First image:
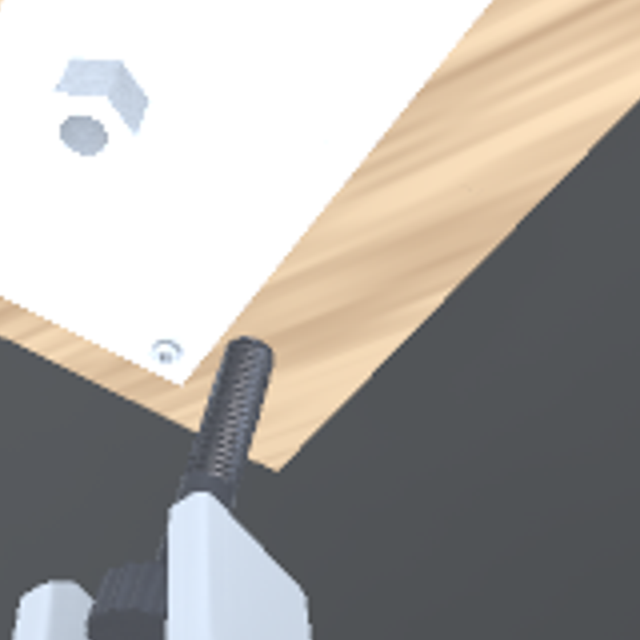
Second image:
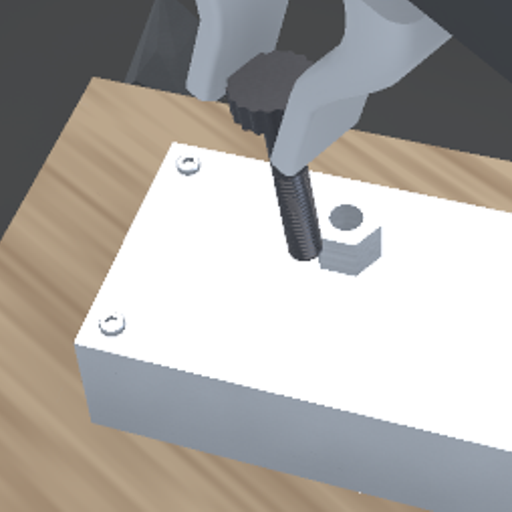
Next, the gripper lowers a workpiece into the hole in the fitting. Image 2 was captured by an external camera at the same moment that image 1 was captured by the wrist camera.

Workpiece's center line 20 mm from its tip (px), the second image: [288, 161]
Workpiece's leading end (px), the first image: [250, 352]
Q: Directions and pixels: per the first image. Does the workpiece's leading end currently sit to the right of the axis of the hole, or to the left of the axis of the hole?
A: Right
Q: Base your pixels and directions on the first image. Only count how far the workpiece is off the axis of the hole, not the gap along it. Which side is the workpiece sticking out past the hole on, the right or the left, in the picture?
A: right
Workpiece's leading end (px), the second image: [305, 249]
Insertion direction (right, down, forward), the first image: [0.16, -0.59, 0.79]
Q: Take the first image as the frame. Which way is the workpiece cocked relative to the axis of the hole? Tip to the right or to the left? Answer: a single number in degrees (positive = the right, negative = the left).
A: 4
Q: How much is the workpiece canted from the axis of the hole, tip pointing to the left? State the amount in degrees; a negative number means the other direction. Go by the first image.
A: -4
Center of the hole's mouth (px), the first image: [83, 135]
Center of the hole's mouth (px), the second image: [346, 217]
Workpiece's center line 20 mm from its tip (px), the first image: [206, 497]
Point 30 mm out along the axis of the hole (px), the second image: [343, 106]
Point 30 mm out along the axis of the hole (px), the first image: [15, 285]
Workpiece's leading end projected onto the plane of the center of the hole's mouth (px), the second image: [310, 336]
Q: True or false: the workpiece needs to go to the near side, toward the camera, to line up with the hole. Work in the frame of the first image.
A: True
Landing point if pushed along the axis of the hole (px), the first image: [273, 226]
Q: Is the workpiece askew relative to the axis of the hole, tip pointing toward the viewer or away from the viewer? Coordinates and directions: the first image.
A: Toward
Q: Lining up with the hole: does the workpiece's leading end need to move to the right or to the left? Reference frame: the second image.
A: Right
